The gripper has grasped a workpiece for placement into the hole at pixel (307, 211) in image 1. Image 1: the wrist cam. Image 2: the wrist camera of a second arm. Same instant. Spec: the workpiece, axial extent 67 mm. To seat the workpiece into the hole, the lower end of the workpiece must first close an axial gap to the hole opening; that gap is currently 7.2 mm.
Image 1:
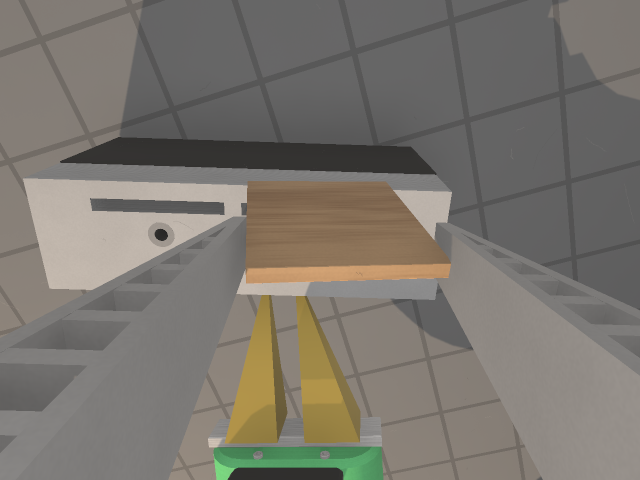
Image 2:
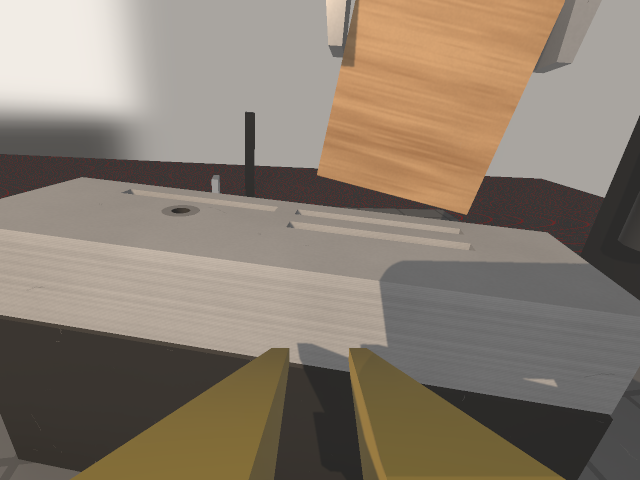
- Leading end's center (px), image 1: x=318, y=186
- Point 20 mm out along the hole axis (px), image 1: x=306, y=228
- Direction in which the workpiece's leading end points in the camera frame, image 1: [-0.14, -0.45, 0.88]
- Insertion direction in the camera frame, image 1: [0.00, -0.39, 0.92]
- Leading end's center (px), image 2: x=390, y=193
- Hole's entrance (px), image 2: x=377, y=221
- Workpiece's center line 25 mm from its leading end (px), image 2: x=413, y=124
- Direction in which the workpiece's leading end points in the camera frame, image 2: [-0.21, 0.86, 0.46]
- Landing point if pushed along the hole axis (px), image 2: x=387, y=211
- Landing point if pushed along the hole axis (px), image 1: x=318, y=182
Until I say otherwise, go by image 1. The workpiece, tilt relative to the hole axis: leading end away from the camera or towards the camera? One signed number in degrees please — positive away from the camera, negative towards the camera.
-3.4
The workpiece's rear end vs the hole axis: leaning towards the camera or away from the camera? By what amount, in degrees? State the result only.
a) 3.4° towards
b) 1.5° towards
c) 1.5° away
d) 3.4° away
d
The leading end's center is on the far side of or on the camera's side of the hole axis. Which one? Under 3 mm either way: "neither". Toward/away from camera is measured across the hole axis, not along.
Camera's side
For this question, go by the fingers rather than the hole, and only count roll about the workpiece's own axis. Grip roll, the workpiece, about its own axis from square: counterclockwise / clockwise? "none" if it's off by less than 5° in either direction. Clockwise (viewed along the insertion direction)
none
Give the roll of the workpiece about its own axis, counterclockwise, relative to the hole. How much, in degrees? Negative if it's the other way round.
-1.0
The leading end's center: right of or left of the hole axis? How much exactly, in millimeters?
3.7 mm right
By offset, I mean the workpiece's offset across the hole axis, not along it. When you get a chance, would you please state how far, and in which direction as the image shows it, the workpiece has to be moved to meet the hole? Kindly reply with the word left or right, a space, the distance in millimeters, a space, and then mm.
left 3.7 mm
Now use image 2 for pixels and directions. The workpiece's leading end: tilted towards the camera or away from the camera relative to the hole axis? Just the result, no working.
Away
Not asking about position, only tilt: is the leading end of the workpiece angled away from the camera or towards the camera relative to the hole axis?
Away
